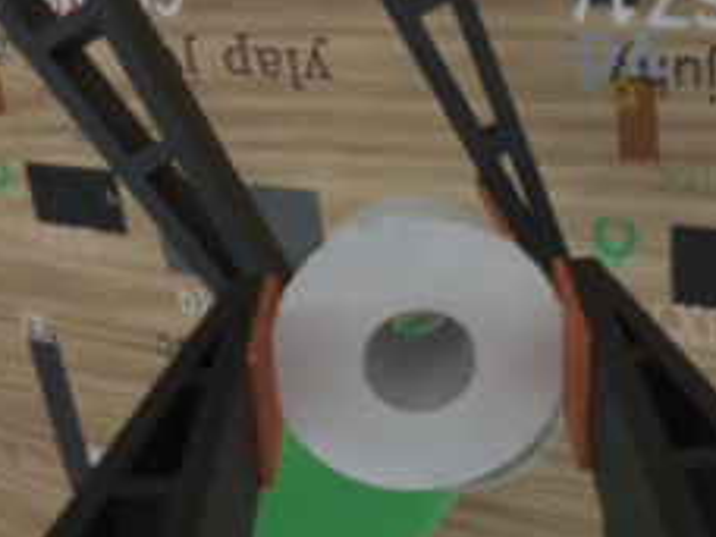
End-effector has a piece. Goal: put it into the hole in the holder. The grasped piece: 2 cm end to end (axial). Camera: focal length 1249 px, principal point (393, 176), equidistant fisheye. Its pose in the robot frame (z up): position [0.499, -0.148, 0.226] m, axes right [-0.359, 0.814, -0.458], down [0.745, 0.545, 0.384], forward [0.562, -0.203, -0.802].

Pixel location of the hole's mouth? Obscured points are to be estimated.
(466, 402)
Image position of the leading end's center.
(409, 288)
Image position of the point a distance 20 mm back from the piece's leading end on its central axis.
(419, 360)
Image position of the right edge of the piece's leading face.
(506, 275)
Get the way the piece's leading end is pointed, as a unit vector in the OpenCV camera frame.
[-0.04, -0.30, 0.95]
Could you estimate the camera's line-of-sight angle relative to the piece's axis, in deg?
23 degrees
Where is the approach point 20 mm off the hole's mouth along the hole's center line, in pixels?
(479, 485)
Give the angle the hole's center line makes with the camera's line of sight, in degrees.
28 degrees
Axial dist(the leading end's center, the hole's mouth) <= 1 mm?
Yes
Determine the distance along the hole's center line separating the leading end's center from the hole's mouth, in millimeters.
0.4 mm
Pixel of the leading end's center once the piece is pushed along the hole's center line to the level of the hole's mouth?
(409, 287)
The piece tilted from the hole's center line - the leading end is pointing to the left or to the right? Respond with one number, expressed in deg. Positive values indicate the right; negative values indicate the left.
-1
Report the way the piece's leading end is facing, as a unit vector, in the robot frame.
[0.33, -0.39, -0.86]
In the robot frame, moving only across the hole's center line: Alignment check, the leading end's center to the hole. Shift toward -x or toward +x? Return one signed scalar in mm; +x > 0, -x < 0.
11.5
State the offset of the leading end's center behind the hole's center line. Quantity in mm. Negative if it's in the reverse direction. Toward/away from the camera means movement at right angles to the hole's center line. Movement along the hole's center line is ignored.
-16.7
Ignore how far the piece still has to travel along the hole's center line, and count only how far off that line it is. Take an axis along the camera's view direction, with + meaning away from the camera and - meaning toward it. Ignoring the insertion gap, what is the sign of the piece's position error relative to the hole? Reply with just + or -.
-
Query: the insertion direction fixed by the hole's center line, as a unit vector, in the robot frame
[0.32, -0.37, -0.87]
